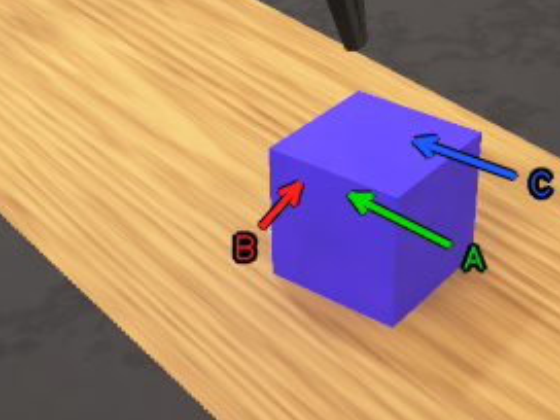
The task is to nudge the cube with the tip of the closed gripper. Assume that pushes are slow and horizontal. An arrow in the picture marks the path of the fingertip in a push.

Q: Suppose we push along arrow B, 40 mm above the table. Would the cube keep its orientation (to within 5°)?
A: No
